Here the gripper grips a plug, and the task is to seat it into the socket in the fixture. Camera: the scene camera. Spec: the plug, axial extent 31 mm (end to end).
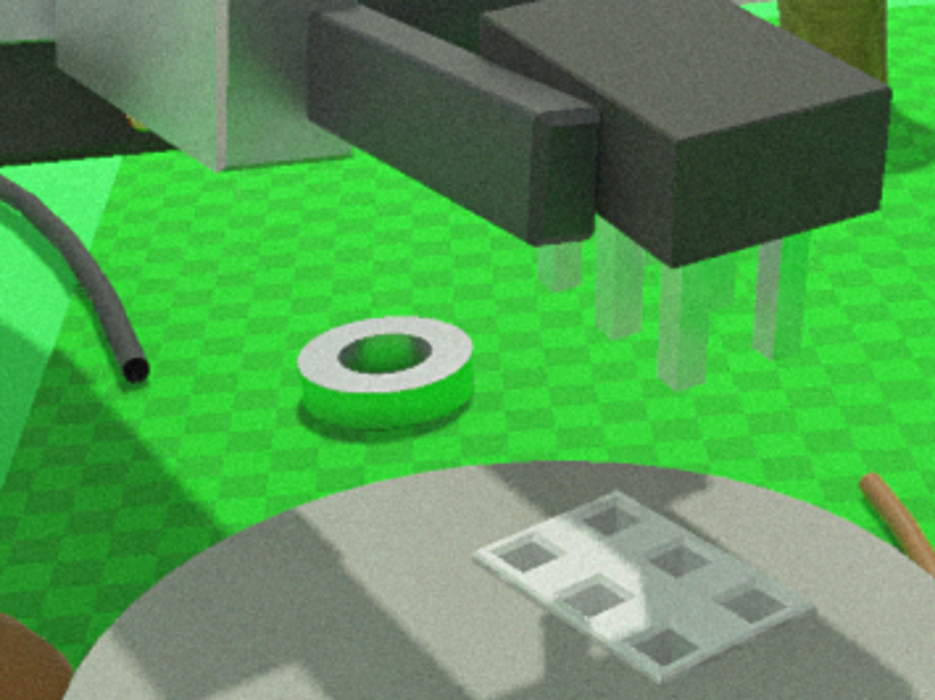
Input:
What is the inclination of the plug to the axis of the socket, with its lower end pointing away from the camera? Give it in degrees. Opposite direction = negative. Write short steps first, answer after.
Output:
Lower end at (664, 315)
30 mm back along its center line: (677, 57)
If it were straight, that would be at (654, 48)
The difference has a component of 8.0 px closer to the camera
At about 2.97 px/mm, that's 8.0 / 2.97 = 2.7 mm
Its rear end leans asin(2.7 / 30) = 5° that way, so its lower end points farther from the camera
Final answer: 5
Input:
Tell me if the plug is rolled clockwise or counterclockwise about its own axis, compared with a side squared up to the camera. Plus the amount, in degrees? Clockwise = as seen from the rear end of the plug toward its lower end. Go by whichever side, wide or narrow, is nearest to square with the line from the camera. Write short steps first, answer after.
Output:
Across its lower end, its midline runs from (603, 332) to (723, 297)
Square to the camera, that would run from (592, 311) to (737, 318)
So it's rolled about 35° counterclockwise
Final answer: Counterclockwise, 35°
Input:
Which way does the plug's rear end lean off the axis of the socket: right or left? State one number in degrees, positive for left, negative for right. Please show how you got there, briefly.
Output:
Lower end at (664, 315)
30 mm back along its center line: (677, 57)
If it were straight, that would be at (654, 48)
The difference has a component of 22.1 px right
At about 9.9 px/mm, that's 22.1 / 9.9 = 2.2 mm
Its rear end leans asin(2.2 / 30) = 4° that way, so its lower end points left
Final answer: -4
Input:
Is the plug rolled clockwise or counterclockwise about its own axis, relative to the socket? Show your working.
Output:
Across its lower end, its midline runs from (603, 332) to (723, 297)
Matched to the socket, that would run from (608, 336) to (719, 294)
So it's rolled about 6° clockwise
Final answer: Clockwise
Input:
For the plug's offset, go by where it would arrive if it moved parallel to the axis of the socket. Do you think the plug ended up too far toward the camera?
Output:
No
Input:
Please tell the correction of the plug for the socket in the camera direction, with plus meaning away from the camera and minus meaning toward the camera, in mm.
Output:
-10.7 mm
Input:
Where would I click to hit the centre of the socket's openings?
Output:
(637, 575)
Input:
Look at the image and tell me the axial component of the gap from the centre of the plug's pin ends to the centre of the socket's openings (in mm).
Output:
26.2 mm
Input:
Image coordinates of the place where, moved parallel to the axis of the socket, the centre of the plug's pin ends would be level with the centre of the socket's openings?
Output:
(672, 524)
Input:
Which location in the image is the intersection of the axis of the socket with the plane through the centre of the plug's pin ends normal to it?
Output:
(627, 359)
